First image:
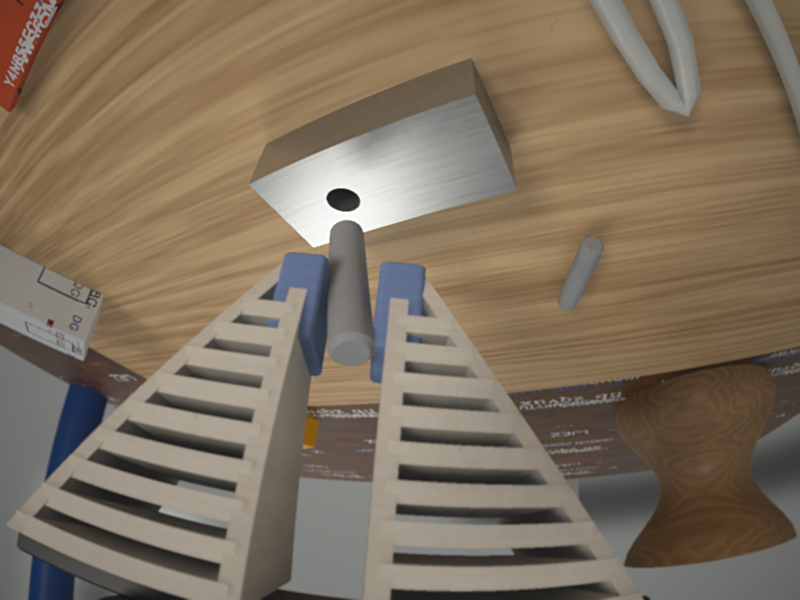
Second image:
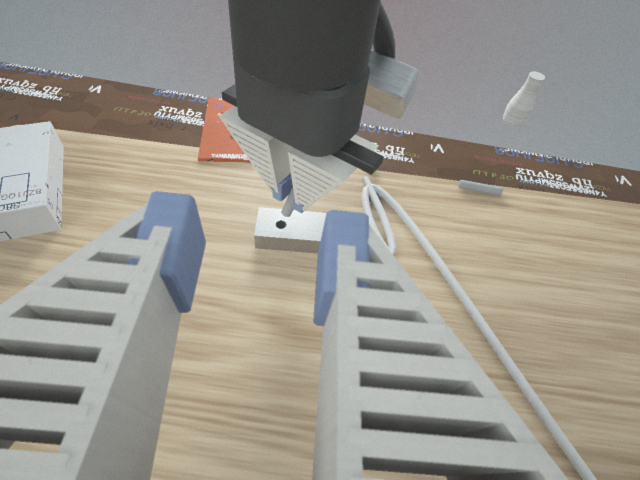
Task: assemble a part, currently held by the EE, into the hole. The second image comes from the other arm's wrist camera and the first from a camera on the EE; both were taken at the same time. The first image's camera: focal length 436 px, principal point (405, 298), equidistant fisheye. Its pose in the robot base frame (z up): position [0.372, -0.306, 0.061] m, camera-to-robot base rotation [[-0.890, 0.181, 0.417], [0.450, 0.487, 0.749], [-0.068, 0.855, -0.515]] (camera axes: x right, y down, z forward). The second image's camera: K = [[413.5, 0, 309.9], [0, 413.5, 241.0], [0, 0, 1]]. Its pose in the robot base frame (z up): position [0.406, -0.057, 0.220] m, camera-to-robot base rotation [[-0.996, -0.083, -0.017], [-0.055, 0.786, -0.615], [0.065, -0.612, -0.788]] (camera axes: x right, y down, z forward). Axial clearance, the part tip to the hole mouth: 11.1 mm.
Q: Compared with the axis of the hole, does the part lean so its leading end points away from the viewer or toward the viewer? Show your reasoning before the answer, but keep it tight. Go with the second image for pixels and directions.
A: Leading end at (285, 214)
10 mm back along its center line: (290, 203)
If it were straight, that would be at (285, 204)
The difference has a component of 1.9 px away from the viewer
At about 1.07 px/mm, that's 1.9 / 1.07 = 1.8 mm
Its tail end leans asin(1.8 / 10) = 10° that way, so its leading end points toward the viewer
Final answer: Toward

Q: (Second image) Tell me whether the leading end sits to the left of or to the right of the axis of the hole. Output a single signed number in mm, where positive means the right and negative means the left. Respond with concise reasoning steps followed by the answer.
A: Leading end at (285, 214), hole at (281, 224)
Gap along the axis ≈ 11.1 mm
Pushed straight in, it lands at (285, 224)
Its miss has a component of 4.3 px to the right
Scale that way ≈ 1.39 px/mm
Offset = 4.3 / 1.39 = 3.1 mm
Final answer: 3.1

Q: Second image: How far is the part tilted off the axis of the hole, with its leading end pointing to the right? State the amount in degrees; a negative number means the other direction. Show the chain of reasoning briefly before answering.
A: Leading end at (285, 214)
10 mm back along its center line: (290, 203)
If it were straight, that would be at (285, 204)
The difference has a component of 4.9 px to the right
At about 1.46 px/mm, that's 4.9 / 1.46 = 3.4 mm
Its tail end leans asin(3.4 / 10) = 20° that way, so its leading end points to the left
Final answer: -20

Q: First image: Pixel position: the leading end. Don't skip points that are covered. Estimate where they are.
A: (346, 232)

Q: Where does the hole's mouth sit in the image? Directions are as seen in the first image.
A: (343, 200)

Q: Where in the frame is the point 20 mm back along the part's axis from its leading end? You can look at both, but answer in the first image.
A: (348, 289)

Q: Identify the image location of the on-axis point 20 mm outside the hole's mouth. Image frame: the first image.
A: (328, 269)

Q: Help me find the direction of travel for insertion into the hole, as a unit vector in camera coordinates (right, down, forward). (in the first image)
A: [0.07, -0.85, 0.51]

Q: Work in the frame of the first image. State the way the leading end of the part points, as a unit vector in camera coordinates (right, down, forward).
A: [-0.13, -0.63, 0.76]

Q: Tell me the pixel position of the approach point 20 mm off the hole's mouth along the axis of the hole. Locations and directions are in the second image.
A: (281, 205)

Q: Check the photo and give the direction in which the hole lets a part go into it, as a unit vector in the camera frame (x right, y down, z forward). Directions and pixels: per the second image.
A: [-0.06, 0.61, 0.79]

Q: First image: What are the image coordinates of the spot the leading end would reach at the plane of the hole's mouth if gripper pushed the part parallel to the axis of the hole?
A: (353, 195)

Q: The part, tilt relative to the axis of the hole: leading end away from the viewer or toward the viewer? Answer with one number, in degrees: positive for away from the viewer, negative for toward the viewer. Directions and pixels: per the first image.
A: 21

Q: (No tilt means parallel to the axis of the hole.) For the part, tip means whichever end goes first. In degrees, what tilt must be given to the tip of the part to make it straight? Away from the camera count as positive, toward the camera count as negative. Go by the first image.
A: -21°
